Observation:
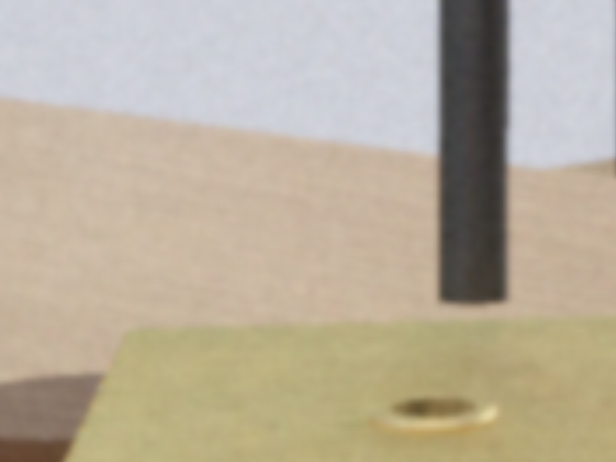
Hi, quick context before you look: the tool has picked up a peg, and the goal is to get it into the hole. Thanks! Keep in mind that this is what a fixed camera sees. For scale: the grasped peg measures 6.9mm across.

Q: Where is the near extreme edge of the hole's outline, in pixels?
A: [432, 417]

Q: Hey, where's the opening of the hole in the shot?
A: [433, 407]

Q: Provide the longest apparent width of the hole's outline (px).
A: 86 px

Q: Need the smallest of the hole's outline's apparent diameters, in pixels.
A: 20 px

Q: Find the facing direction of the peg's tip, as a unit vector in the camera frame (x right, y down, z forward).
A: [0.02, 0.99, 0.16]

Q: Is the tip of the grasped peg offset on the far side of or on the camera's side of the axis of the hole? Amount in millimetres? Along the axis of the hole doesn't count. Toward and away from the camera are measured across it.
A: far side, 31 mm

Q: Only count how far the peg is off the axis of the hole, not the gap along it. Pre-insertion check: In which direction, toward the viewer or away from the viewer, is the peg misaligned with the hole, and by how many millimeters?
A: Away from the viewer, 31 mm

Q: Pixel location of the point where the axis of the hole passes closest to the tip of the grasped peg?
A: [432, 373]

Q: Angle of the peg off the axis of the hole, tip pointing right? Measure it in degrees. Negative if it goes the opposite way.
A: -1

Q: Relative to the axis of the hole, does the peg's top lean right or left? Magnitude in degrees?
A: right, 1°

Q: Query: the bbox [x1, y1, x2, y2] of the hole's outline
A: [390, 397, 476, 417]

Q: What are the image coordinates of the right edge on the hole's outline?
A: [476, 406]

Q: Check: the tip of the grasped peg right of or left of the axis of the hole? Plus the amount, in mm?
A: right, 4 mm

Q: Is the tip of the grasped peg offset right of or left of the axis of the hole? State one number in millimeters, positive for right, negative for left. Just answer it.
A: 4

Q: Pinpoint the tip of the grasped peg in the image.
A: [472, 300]

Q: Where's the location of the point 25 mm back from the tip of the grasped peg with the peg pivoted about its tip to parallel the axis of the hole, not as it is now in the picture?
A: [467, 39]
